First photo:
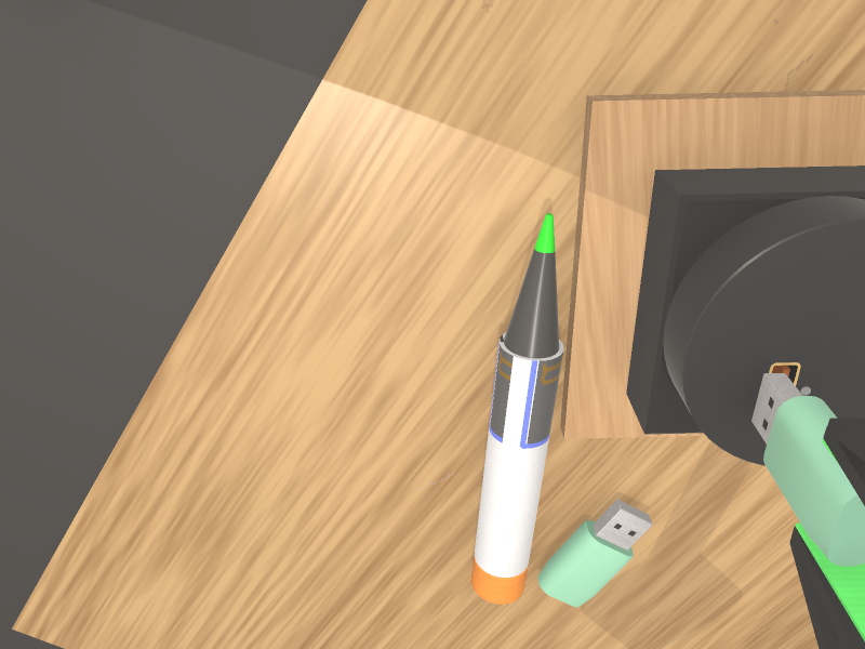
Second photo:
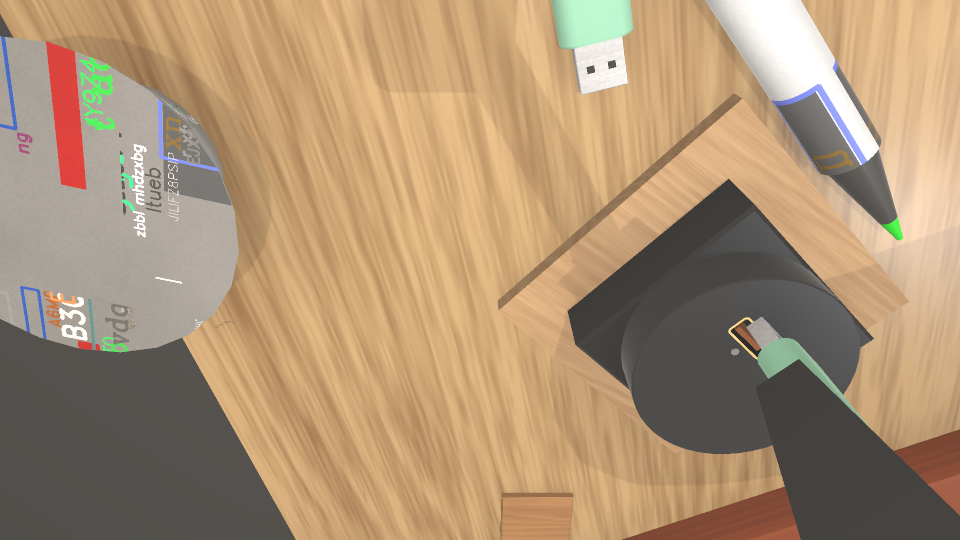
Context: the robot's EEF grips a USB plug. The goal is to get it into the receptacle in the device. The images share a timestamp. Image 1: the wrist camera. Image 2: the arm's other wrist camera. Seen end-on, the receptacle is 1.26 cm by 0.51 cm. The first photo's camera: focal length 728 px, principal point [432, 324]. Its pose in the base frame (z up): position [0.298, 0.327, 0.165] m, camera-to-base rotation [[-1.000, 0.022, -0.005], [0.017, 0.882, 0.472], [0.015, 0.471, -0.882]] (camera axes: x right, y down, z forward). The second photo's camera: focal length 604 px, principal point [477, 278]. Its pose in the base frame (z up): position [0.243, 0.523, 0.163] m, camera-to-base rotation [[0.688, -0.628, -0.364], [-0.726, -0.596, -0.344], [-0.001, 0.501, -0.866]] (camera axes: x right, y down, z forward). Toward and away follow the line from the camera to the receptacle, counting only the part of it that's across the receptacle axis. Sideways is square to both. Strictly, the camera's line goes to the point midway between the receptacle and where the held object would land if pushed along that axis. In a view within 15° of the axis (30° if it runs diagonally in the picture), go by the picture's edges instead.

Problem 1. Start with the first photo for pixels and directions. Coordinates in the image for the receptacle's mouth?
[779, 391]
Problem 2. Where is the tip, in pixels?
[767, 397]
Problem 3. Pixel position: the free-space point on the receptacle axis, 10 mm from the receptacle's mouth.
[801, 419]
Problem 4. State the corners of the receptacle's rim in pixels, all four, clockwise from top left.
[773, 365], [798, 364], [785, 415], [761, 416]
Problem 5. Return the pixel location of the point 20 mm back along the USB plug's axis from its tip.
[812, 460]
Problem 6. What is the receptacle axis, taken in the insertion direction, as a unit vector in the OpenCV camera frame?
[-0.02, -0.47, 0.88]
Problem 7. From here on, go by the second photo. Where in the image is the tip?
[767, 335]
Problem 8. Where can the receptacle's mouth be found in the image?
[752, 338]
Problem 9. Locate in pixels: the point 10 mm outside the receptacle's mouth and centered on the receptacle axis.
[769, 363]
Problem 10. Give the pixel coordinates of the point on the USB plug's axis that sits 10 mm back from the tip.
[785, 359]
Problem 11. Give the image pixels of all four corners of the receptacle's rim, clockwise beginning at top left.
[729, 330], [746, 318], [775, 346], [758, 358]
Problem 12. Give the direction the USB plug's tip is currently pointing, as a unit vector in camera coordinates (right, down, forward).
[0.00, -0.48, 0.88]
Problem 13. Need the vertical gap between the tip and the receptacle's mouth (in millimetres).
2.1
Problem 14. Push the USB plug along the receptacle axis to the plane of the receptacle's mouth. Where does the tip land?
[763, 330]
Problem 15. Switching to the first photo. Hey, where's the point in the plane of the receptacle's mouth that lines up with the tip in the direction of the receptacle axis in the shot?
[763, 391]
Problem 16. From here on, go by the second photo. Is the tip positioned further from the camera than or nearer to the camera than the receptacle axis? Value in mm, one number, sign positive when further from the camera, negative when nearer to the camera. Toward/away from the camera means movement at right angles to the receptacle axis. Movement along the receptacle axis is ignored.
-0.6
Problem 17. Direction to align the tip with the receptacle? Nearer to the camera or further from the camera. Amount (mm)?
0.6 mm further
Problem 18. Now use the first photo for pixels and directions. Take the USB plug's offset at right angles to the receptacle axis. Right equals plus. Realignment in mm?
2.6 mm
